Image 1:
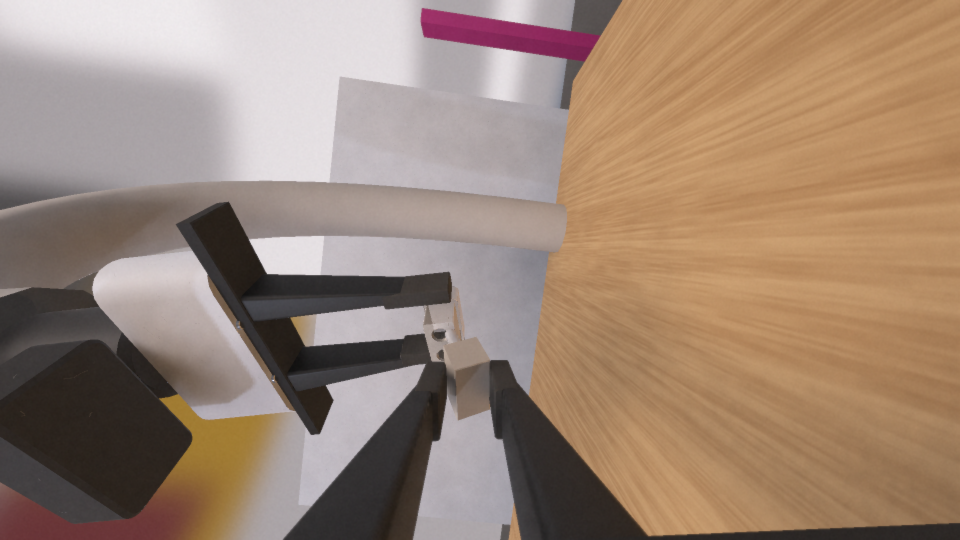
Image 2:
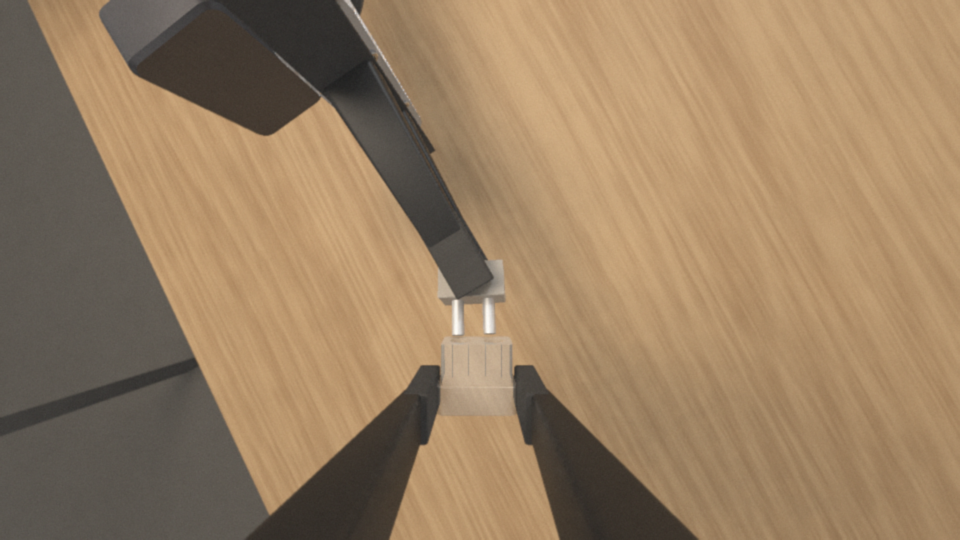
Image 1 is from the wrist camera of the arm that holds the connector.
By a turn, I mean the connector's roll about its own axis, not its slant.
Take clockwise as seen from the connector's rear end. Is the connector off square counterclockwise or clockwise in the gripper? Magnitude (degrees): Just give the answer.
counterclockwise, 1°
